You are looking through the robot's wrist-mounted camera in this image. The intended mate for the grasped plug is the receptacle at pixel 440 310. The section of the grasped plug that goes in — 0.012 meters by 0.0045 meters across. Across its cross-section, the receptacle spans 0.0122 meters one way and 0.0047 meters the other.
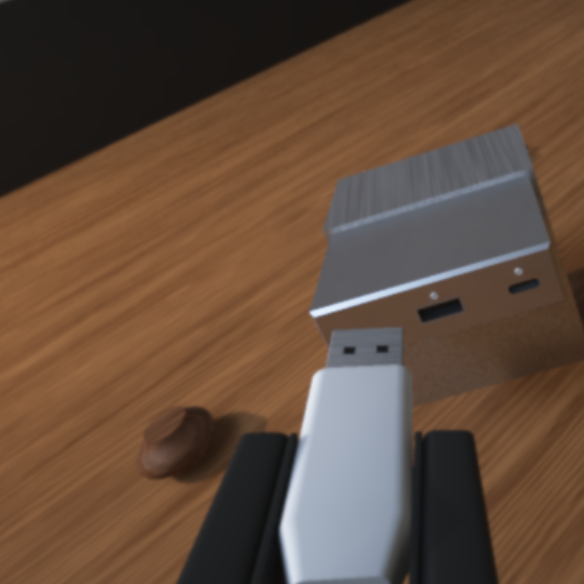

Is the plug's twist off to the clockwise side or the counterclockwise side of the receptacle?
clockwise
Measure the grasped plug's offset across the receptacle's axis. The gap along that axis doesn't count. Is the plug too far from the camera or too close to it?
Too close to the camera, by 37.6 mm.
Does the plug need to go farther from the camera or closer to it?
Farther from the camera, by 37.6 mm.
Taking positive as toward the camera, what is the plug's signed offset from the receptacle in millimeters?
+37.6 mm
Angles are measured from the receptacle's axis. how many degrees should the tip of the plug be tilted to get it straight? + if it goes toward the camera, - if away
+4.1°
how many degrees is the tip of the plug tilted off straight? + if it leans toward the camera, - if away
-4.1°
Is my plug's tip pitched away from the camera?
Yes.
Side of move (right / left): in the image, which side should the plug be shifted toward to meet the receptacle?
Right
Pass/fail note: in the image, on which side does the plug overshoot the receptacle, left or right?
Left
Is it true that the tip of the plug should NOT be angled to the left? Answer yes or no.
yes
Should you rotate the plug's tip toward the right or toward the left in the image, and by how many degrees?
Toward the right, 1.5°
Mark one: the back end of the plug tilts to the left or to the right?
right
